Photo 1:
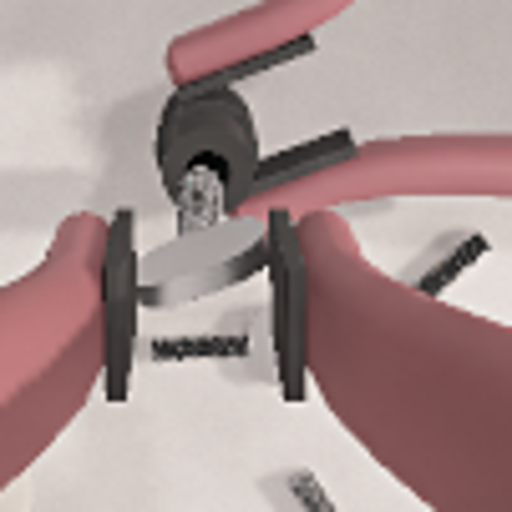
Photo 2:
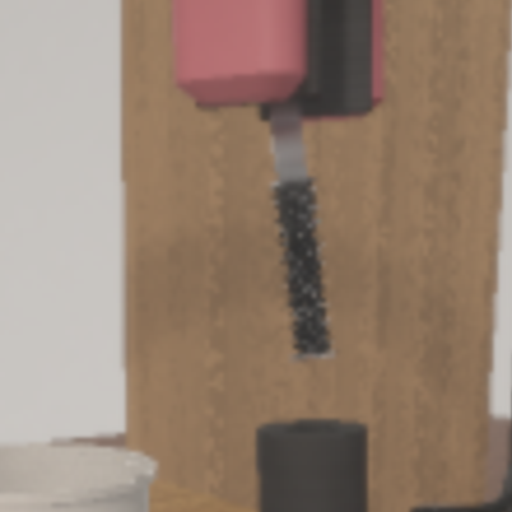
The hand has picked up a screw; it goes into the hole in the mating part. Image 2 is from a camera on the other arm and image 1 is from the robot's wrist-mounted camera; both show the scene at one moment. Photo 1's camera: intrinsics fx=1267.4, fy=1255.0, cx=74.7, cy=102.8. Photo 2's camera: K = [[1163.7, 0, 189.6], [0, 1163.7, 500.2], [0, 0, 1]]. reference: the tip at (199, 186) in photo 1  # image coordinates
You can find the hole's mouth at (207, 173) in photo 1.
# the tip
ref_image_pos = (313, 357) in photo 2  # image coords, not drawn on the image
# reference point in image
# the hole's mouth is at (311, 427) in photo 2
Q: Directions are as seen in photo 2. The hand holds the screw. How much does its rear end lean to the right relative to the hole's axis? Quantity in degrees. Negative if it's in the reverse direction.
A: -6
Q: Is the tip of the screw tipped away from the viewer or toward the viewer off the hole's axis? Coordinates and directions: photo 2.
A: toward
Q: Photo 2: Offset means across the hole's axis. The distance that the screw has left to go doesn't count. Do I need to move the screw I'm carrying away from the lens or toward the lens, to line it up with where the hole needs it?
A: I need to move it toward the lens.
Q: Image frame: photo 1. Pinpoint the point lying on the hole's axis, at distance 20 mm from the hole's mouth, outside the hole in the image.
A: (209, 205)
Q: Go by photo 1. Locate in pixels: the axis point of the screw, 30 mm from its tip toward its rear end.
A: (201, 270)
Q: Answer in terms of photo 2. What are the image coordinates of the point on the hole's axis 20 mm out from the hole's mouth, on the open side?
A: (309, 266)
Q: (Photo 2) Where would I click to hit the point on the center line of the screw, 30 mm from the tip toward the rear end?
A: (284, 111)
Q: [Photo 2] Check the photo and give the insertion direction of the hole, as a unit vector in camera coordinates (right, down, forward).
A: [0.03, 0.98, 0.21]
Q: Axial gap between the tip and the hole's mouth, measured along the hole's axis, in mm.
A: 8.7 mm
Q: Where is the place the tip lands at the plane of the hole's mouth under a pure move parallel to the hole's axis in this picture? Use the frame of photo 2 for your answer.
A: (314, 425)
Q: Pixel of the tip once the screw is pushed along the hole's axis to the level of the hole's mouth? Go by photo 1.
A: (199, 173)
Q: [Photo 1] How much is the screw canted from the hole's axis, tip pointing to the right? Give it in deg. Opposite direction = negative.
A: 0
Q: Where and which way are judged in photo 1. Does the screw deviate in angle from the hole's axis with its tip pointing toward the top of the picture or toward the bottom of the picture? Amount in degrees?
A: up, 7°
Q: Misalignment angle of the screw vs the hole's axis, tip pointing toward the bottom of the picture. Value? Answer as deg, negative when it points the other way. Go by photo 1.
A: -7
